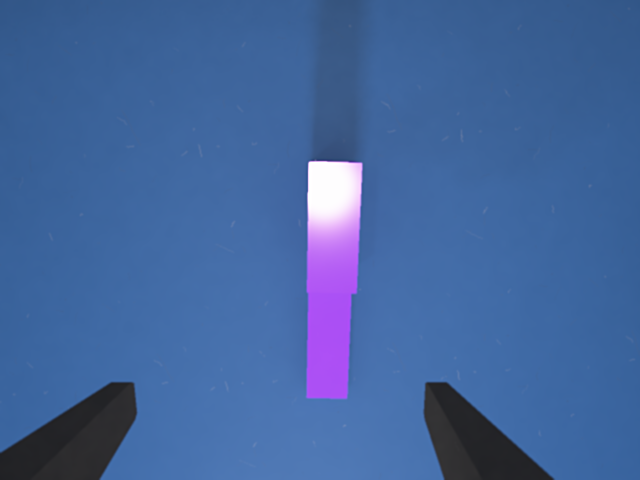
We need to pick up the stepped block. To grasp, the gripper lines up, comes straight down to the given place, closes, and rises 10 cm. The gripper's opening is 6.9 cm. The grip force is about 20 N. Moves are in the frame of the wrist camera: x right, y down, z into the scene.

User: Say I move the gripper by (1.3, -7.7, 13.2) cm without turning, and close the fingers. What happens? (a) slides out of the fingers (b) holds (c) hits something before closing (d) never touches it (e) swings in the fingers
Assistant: b

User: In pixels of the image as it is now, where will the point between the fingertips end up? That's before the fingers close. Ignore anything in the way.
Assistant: (326, 169)
